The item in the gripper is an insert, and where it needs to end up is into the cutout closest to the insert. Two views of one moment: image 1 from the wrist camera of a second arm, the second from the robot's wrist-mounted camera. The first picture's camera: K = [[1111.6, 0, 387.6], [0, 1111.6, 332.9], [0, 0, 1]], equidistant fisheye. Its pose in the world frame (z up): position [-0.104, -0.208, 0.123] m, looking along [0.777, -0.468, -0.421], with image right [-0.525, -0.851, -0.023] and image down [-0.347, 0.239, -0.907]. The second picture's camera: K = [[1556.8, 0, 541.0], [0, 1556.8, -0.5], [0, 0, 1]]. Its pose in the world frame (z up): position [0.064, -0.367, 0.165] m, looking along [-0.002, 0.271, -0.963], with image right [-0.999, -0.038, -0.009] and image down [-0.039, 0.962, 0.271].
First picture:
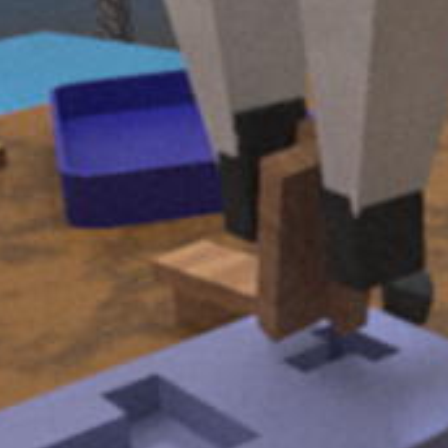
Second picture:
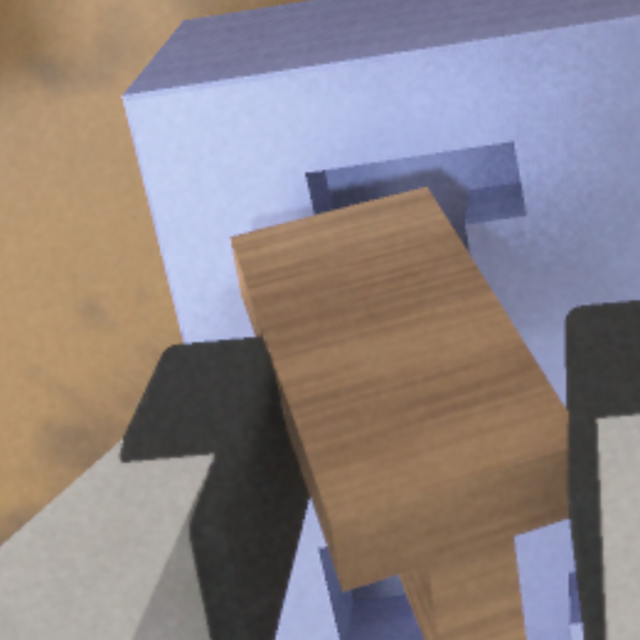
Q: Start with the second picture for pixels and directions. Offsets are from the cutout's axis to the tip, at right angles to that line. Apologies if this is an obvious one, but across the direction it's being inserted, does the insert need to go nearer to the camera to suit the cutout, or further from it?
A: nearer
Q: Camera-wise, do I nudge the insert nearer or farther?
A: nearer
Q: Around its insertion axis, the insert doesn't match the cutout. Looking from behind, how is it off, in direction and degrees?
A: Clockwise by 3°
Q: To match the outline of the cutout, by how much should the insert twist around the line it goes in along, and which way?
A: Anticlockwise, 3°.
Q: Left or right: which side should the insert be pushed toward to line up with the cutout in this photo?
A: right
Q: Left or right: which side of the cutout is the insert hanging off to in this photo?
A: left
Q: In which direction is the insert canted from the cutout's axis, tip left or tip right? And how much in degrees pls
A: Left, 21 degrees
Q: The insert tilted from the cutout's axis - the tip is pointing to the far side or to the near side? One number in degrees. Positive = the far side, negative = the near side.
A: 0
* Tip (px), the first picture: (302, 316)
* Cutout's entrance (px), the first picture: (331, 350)
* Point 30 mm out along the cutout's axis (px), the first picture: (324, 208)
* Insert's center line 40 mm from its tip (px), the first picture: (314, 156)
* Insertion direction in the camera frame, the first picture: [0.02, 0.91, 0.42]
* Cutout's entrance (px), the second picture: (428, 253)
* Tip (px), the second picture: (343, 296)
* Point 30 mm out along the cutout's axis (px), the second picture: (398, 415)
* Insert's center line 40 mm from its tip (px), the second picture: (471, 576)
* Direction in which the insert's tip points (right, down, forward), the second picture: [-0.34, -0.34, 0.88]
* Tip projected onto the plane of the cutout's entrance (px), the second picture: (351, 271)
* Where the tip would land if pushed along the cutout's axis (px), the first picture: (304, 340)
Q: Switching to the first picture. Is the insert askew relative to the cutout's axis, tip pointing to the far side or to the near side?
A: Far side
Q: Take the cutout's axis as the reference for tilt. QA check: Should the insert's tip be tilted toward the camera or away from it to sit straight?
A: The tip should be tilted 20° toward the camera.
